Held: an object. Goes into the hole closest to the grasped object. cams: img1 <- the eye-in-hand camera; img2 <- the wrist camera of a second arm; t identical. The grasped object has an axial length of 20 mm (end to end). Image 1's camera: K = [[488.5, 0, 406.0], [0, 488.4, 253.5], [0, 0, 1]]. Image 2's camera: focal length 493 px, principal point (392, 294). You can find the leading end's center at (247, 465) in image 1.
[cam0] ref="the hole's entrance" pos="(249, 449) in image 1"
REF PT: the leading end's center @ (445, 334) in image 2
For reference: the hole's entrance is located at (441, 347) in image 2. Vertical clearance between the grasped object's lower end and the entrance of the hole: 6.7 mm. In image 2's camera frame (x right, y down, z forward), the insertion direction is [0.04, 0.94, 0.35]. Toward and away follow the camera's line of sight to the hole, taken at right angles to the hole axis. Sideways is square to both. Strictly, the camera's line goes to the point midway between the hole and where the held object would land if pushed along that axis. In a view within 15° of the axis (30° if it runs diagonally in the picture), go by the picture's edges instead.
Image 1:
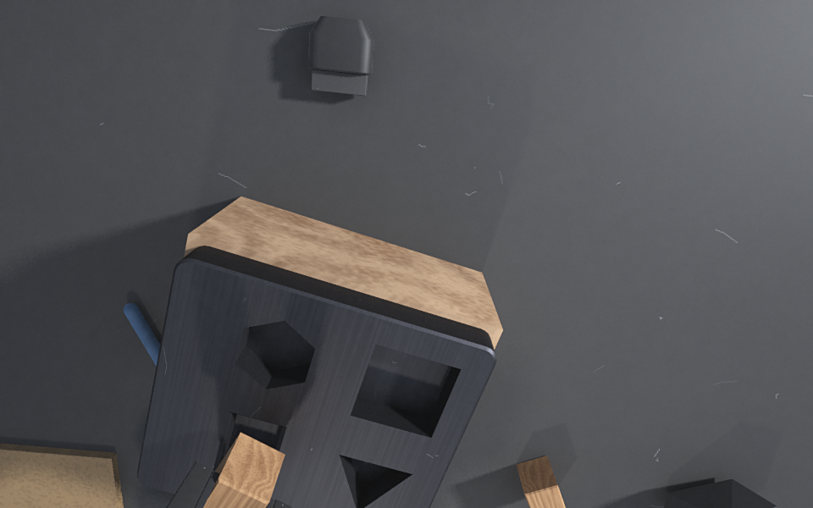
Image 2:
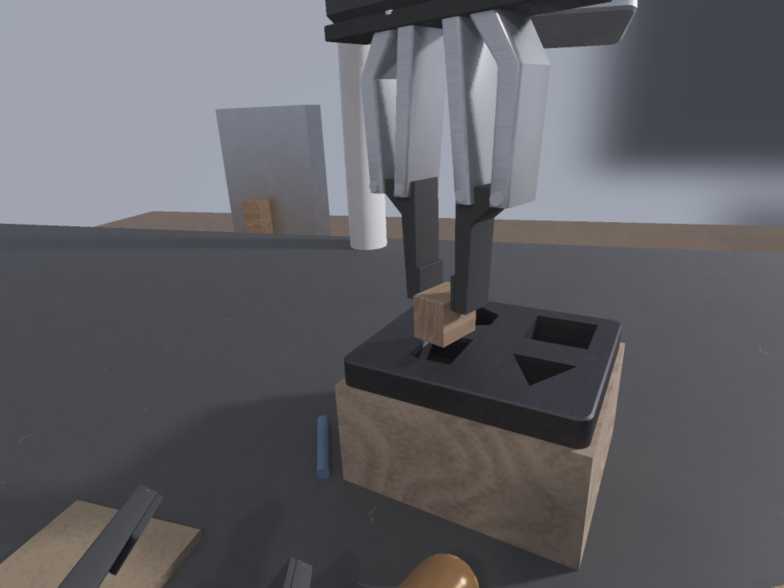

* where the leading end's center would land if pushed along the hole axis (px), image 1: (254, 450)
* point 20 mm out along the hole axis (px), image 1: (228, 496)
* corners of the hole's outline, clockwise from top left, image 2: (412, 354), (435, 333), (469, 340), (448, 362)
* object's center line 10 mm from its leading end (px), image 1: (237, 489)
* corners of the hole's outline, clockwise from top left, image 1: (231, 415), (281, 429), (266, 480), (217, 468)
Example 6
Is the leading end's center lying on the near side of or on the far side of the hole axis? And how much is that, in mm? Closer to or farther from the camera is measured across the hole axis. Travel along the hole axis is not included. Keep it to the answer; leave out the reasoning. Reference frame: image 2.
near side, 0.7 mm
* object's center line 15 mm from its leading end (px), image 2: (445, 302)
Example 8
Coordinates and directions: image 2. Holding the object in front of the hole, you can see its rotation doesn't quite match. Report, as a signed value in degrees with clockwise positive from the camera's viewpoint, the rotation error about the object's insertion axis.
+15 degrees
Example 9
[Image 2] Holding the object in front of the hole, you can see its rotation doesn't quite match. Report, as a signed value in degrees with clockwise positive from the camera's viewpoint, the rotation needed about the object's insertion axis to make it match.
-15 degrees
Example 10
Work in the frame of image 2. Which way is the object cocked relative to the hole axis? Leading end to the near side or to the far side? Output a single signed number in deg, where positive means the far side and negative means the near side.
0
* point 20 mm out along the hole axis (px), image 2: (441, 305)
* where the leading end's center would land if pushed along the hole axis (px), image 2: (445, 348)
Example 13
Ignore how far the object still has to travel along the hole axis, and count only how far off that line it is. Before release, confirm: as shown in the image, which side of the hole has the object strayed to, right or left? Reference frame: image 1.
Right
